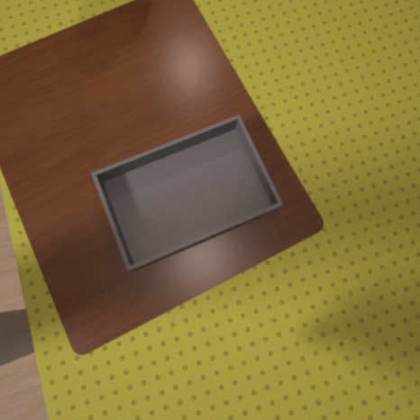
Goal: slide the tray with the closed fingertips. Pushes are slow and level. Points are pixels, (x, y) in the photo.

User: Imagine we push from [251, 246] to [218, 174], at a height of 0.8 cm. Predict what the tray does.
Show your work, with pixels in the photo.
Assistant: In the photo, it goes mostly up.
The center of mass is at [187, 193].
The push's line passes right of the center of mass.
Pushing up, right of the center of mass, turns it counterclockwise.
Answer: It slides, and turns counterclockwise by about 30° (seen from above).
